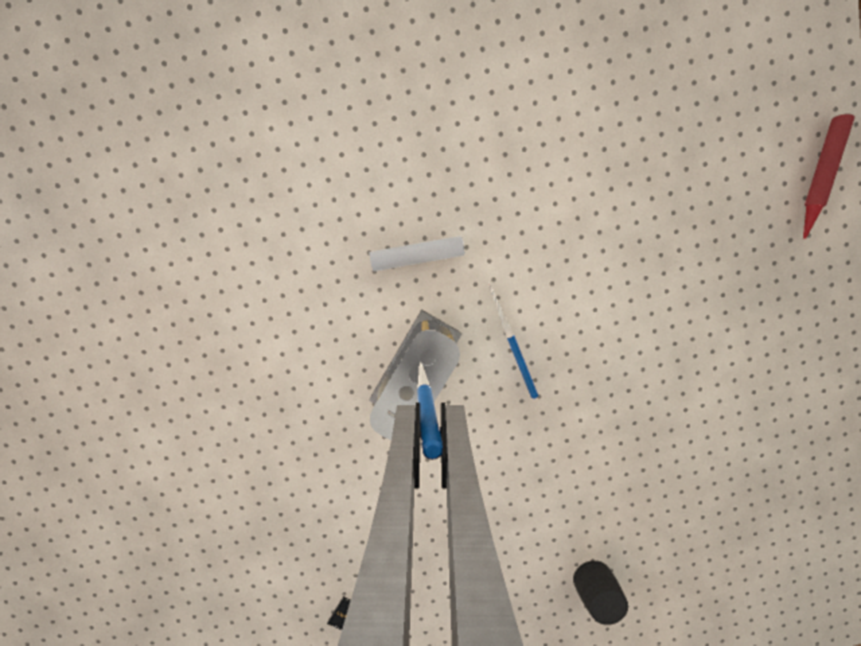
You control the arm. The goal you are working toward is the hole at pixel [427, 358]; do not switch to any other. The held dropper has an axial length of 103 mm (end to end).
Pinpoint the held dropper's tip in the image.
(420,363)

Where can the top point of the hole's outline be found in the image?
(427,350)

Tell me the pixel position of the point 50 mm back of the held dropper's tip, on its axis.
(424,393)

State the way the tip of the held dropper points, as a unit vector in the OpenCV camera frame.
[-0.06, -0.16, 0.99]

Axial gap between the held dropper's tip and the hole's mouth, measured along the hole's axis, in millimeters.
Hard to tell from nearly end-on: roughly 6 to 31 mm. A side view would settle it.

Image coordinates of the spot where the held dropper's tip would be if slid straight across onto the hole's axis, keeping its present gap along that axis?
(428,368)

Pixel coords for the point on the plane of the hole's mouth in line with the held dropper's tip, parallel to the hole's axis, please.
(420,353)

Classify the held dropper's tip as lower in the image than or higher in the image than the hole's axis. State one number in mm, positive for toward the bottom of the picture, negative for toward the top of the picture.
-3.1

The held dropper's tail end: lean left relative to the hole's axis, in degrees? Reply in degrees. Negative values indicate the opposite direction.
-2

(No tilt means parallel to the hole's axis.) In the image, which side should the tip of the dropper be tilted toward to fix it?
Right
